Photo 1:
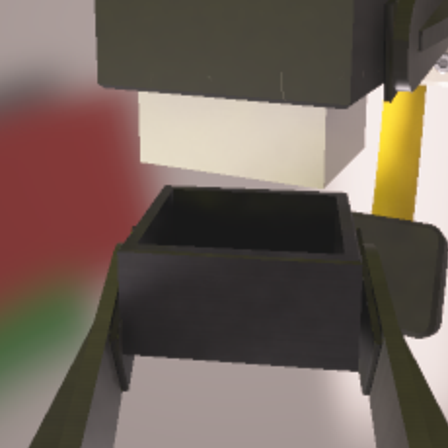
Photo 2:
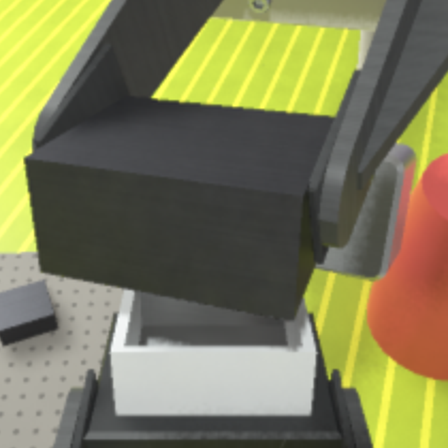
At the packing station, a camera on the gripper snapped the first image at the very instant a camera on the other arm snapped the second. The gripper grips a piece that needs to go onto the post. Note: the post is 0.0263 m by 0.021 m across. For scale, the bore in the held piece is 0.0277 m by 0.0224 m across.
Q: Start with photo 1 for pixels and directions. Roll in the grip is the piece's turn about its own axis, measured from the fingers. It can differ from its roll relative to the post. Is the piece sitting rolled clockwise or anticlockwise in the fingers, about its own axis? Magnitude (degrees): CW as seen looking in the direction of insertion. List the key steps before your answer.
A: Across its leading end, its midline runs from x=143, y=212 to x=354, y=222
Square in the fingers, that would run from x=141, y=216 to x=352, y=218
So it's rolled about 6° anticlockwise
Final answer: anticlockwise, 6°

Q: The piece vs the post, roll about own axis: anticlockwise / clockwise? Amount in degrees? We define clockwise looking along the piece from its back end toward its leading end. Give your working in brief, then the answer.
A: Across its leading end, its midline runs from x=143, y=212 to x=354, y=222
Matched to the post, that would run from x=157, y=201 to x=351, y=236
So it's rolled about 19° clockwise
Final answer: clockwise, 19°

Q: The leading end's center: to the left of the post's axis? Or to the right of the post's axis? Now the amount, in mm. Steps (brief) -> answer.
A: Leading end at x=246, y=217, post at x=257, y=154
Gap along the axis ≈ 10.2 mm
Pushed straight on, it lands at x=247, y=151
Its miss has a component of 10.3 px to the left
Scale that way ≈ 6.84 px/mm
Offset = 10.3 / 6.84 = 1.5 mm
Final answer: left, 1.5 mm

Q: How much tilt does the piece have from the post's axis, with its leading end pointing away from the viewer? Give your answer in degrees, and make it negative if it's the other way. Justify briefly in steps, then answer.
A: Leading end at x=246, y=217
10 mm back along its center line: x=246, y=278
If it were straight, that would be at x=246, y=278
The difference has a component of 0.0 px away from the viewer
At about 3.14 px/mm, that's 0.0 / 3.14 = 0.0 mm
Its back end leans asin(0.0 / 10) = 0° that way
Final answer: 0

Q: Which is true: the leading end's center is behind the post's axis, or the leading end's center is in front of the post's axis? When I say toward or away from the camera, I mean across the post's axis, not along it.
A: behind

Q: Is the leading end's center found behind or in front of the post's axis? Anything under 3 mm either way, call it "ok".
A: ok

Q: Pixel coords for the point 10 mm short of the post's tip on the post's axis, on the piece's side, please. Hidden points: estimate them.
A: x=257, y=219

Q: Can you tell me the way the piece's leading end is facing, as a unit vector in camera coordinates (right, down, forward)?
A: [0.00, -0.98, -0.18]

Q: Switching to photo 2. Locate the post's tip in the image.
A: x=213, y=305

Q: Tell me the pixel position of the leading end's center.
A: x=198, y=245

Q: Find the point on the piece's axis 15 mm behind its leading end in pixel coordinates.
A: x=197, y=137

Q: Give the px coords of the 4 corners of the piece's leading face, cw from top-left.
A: x=40, y=274, x=132, y=190, x=334, y=220, x=293, y=323

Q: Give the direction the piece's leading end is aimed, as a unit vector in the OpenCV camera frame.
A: [0.00, 0.88, 0.47]

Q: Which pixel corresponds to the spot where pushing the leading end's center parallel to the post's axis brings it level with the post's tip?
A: x=199, y=308
